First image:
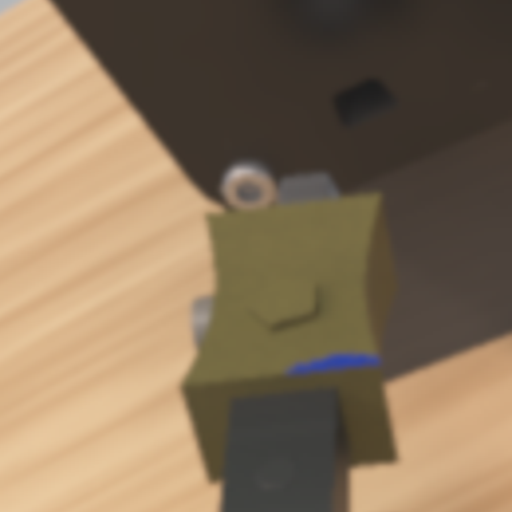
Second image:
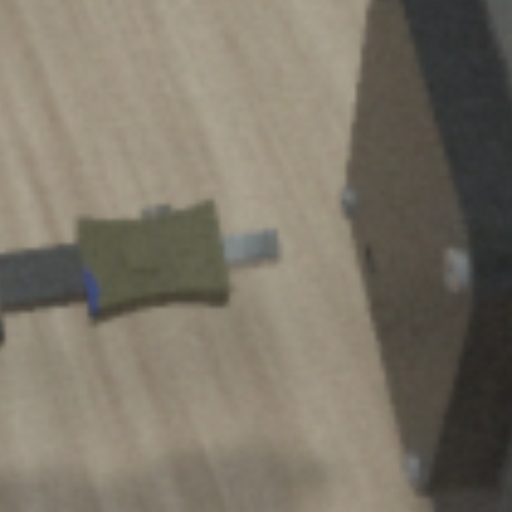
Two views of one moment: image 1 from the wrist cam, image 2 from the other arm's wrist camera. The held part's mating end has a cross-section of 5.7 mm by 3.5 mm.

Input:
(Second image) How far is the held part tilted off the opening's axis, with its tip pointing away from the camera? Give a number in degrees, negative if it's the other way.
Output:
+1

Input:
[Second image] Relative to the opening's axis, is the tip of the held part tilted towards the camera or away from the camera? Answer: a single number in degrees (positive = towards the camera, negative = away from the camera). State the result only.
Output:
-1

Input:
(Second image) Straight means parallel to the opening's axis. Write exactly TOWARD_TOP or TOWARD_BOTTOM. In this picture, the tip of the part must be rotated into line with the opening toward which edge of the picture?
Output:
TOWARD_BOTTOM

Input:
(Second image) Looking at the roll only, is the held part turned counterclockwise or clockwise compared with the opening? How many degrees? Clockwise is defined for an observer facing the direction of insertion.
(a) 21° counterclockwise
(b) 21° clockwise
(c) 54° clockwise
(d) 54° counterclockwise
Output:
b

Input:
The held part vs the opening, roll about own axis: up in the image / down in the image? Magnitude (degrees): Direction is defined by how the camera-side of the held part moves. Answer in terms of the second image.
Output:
down, 21°
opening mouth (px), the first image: [363, 102]
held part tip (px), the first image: [307, 189]
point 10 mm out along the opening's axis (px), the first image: [357, 161]
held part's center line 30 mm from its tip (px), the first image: [292, 415]
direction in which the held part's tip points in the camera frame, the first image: [-0.04, -0.62, 0.79]
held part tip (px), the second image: [278, 244]
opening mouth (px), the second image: [370, 262]
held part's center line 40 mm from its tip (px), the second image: [26, 281]
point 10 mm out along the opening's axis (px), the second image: [308, 268]
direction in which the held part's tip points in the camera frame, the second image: [0.98, -0.16, 0.15]
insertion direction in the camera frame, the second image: [0.98, -0.11, 0.13]
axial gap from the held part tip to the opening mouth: 14.4 mm
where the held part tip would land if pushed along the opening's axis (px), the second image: [366, 236]
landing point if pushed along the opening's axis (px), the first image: [319, 103]

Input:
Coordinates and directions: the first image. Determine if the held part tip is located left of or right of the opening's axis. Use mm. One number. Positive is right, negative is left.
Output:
-4.3

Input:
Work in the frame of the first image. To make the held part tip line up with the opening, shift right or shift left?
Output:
right
